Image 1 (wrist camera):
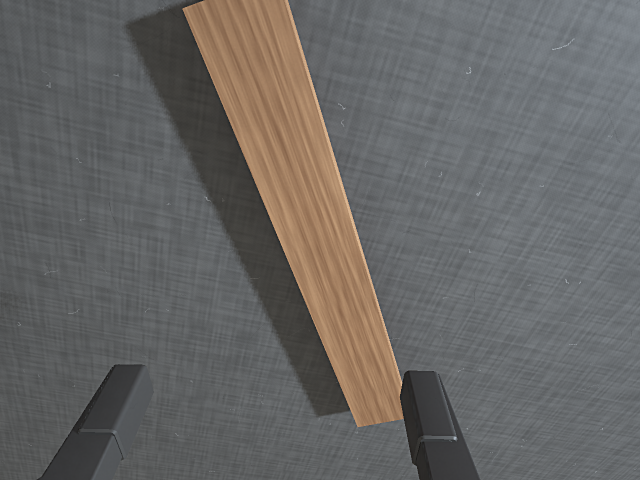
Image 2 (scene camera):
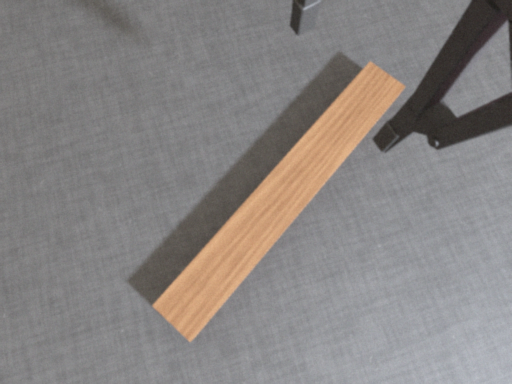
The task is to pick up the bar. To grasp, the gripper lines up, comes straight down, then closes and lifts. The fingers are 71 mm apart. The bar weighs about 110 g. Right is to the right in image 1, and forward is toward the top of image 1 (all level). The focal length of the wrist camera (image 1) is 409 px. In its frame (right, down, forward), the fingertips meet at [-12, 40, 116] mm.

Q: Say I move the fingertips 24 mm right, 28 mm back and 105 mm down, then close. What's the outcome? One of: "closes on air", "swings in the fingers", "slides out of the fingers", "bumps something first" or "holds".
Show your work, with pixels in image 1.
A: Open fingertips: [277, 256] and [408, 259]
Their height above the table: 11 mm
Way in: clear.
The fingers overlap it by 6 mm from their tips.
Width at the pads: 41 mm
Once gripped, the pads press on it about 15° from head-on.
Weight: about 110 g
Center of mass: [329, 263], 7 mm horizontally from the middle of where it's gripped
The pads can hold that.
Answer: holds

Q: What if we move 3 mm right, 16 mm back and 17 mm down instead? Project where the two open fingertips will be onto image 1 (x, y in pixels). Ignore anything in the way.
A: [188, 371] and [397, 376]

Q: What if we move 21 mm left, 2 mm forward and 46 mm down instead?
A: [137, 274] and [325, 279]

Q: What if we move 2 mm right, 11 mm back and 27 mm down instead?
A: [192, 336] and [392, 340]

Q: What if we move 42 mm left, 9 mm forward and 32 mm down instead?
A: [56, 284] and [266, 289]

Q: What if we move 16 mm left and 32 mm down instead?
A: [138, 305] and [341, 310]

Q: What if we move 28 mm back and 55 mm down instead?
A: [211, 318] and [374, 322]
